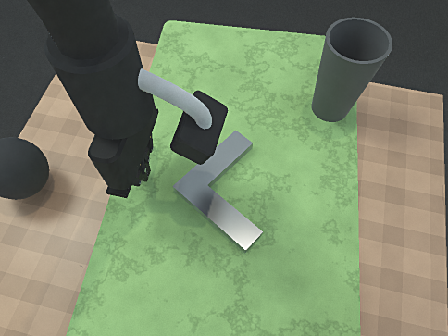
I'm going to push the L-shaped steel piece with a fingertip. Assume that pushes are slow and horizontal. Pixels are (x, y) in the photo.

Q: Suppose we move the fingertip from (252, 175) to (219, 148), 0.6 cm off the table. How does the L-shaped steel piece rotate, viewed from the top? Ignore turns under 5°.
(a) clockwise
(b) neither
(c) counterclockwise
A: c
